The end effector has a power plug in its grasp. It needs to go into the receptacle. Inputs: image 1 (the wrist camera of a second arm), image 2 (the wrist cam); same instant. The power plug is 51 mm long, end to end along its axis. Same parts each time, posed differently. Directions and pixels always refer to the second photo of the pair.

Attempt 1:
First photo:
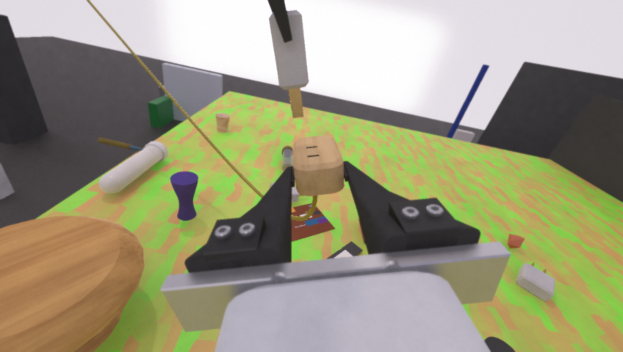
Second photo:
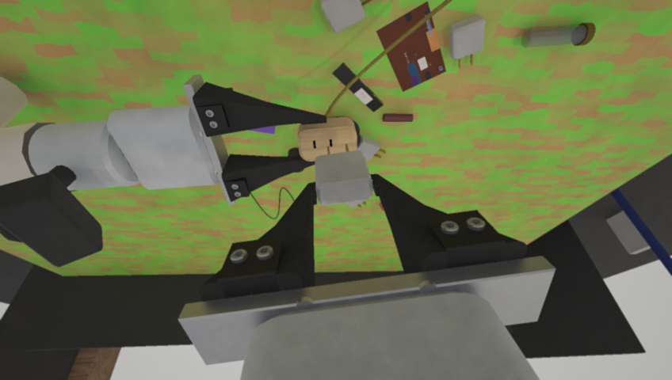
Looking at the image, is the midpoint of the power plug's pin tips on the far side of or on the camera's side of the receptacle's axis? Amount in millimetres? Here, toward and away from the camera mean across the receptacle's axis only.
camera's side, 6.3 mm

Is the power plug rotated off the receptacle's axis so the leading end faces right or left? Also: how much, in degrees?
left, 1 deg

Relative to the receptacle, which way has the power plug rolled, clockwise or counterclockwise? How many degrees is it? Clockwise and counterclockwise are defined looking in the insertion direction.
counterclockwise, 3 deg

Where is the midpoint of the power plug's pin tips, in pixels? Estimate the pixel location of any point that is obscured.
(337, 148)

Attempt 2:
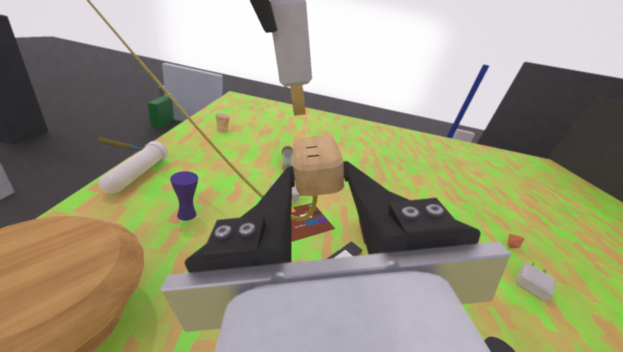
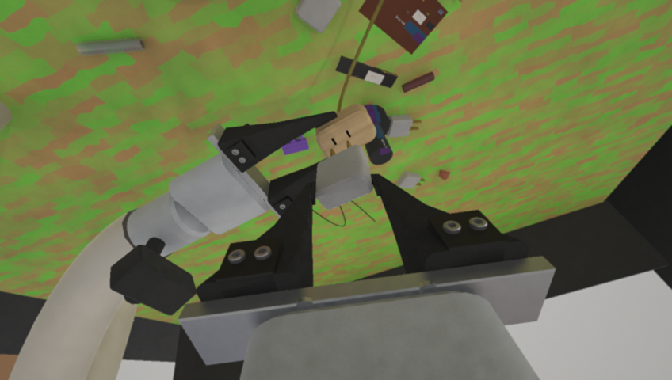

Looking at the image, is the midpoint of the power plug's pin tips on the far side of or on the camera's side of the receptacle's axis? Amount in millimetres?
camera's side, 4.8 mm

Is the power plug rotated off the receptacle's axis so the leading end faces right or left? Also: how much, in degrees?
right, 5 deg

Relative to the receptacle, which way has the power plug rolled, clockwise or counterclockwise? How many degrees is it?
counterclockwise, 1 deg

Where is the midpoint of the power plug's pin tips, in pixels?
(341, 147)
